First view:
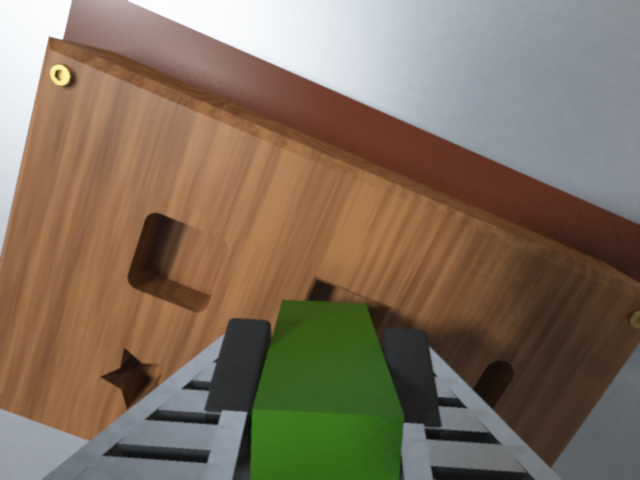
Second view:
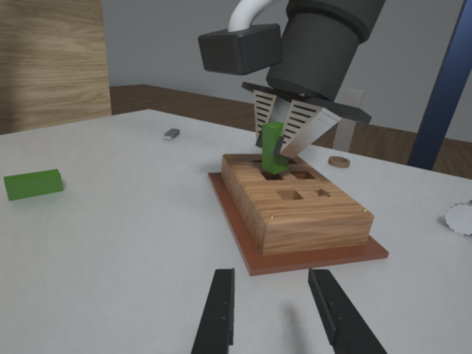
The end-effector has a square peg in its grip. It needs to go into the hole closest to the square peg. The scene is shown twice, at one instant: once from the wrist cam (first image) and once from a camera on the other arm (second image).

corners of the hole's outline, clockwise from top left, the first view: (316, 280), (389, 309), (357, 372), (287, 345)
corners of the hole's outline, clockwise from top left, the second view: (260, 172), (277, 172), (284, 179), (267, 180)
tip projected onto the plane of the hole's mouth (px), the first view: (323, 321)
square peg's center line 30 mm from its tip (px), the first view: (323, 427)
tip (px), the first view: (321, 341)
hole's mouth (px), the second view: (272, 175)
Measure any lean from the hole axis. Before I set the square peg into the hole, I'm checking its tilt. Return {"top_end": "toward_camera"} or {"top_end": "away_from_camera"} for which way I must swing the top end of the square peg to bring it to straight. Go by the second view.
{"top_end": "away_from_camera"}
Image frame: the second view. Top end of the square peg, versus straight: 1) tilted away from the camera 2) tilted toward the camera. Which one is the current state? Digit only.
2
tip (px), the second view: (275, 168)
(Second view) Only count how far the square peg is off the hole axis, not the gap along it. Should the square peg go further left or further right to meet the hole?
left
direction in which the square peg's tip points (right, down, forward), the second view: [0.03, 0.90, 0.44]
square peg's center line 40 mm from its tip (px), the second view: (276, 125)
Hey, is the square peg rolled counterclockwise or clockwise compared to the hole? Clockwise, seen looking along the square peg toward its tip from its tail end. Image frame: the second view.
counterclockwise
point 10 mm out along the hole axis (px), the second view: (273, 165)
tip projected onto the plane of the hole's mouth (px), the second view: (273, 177)
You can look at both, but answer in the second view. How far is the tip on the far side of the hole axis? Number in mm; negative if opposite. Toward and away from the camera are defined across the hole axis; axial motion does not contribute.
-3.1
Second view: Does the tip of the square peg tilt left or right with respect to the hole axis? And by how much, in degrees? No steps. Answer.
right, 7 degrees
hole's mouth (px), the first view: (337, 327)
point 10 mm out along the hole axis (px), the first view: (337, 351)
